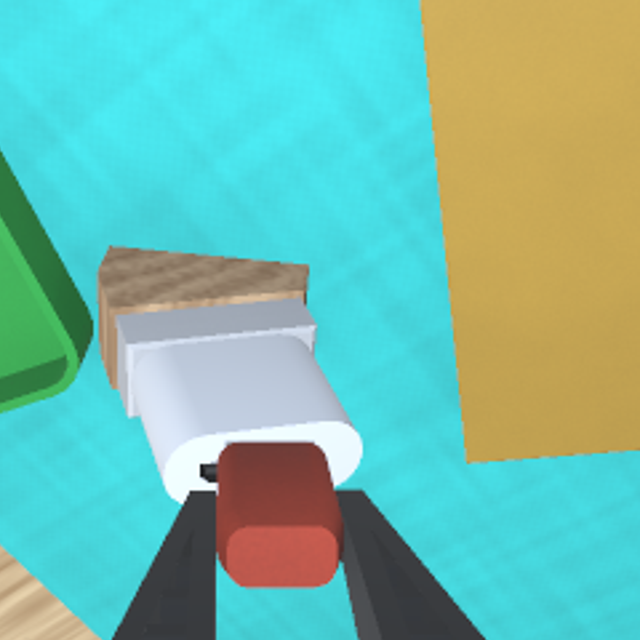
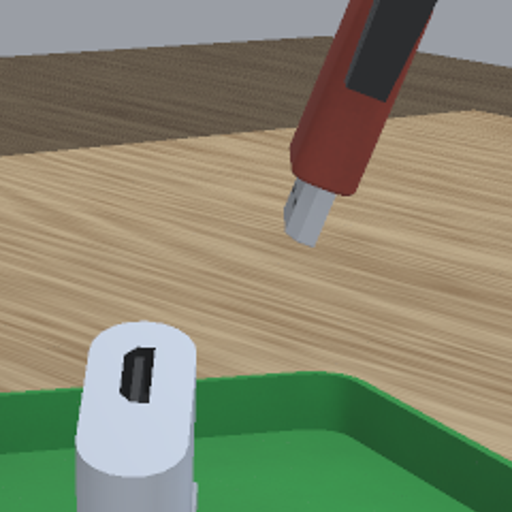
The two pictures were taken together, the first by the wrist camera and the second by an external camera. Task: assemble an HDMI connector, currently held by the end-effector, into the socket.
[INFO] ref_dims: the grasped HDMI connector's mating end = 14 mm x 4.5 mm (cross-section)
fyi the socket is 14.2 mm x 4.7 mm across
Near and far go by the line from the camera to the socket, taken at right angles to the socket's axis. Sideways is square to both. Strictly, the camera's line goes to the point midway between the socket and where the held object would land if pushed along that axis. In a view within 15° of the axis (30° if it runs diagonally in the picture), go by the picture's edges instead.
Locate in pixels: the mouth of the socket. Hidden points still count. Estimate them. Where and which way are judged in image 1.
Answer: [236, 470]

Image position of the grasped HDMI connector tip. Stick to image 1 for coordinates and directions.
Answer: [269, 454]

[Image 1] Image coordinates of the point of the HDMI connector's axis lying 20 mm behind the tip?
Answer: [274, 496]

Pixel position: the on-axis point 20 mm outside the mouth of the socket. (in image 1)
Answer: [264, 537]

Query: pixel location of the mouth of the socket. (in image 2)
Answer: [136, 374]

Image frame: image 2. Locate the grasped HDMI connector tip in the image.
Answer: [297, 227]

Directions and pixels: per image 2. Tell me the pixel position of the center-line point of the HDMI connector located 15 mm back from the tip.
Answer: [336, 135]

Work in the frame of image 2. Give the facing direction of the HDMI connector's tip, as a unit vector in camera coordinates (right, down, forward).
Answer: [-0.36, 0.84, 0.42]

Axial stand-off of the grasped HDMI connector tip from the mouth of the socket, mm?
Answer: 26.9 mm

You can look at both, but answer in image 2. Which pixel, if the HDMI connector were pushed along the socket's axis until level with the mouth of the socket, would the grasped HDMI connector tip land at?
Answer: [288, 373]

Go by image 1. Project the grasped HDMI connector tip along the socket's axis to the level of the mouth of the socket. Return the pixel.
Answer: [228, 365]

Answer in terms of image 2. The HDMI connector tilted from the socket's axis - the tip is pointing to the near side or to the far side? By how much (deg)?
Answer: near side, 14°

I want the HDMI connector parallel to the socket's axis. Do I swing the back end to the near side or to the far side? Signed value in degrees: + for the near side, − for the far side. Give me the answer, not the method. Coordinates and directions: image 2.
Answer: 14

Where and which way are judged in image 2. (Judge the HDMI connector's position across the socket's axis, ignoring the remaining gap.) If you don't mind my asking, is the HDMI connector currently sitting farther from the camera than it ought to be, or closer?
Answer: farther

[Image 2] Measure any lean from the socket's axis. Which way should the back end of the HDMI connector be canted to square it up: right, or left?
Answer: It should be canted left.

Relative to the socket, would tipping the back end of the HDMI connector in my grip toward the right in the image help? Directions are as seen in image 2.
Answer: No

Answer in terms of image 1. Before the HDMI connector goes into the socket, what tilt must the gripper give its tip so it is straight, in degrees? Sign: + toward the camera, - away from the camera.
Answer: +23°

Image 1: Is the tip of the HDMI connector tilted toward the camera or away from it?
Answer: away
